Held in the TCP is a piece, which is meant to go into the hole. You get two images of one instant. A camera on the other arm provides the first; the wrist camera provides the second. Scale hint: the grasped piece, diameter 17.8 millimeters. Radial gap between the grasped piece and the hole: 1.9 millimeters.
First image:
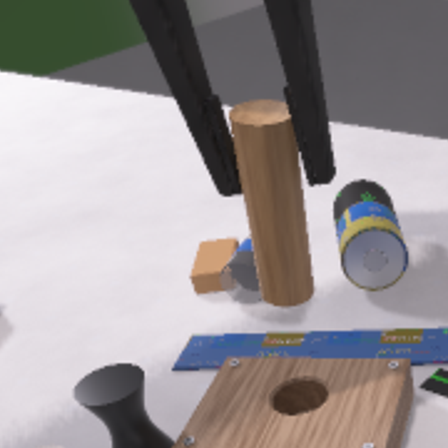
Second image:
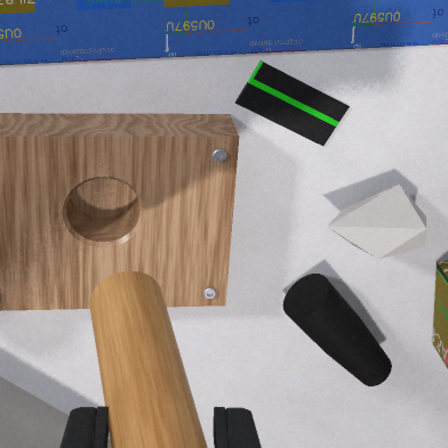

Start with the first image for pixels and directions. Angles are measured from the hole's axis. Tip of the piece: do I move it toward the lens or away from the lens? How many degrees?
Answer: Toward the lens, 6°
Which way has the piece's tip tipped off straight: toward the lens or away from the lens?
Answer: Away from the lens, by 6°.
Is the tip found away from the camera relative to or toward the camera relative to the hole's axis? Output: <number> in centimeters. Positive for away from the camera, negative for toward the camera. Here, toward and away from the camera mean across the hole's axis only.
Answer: -0.18
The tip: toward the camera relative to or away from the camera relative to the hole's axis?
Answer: Toward
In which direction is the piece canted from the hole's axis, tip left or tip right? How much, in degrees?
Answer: Left, 5 degrees
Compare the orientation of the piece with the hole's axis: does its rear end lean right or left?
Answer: Right
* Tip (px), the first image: (287, 291)
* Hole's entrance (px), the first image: (299, 395)
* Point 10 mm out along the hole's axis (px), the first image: (293, 373)
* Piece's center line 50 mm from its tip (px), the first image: (265, 138)
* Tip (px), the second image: (126, 301)
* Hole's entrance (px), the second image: (103, 212)
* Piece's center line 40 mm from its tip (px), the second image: (155, 433)
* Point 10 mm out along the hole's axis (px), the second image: (103, 230)
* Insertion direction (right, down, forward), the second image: [-0.09, -0.39, 0.92]
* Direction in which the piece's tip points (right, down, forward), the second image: [-0.20, -0.44, 0.88]
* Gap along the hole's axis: 4.33 cm
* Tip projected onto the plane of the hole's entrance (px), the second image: (122, 211)
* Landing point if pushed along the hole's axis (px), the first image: (313, 394)
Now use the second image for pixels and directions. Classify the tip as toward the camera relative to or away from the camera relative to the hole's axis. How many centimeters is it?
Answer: Toward, 0.02 cm
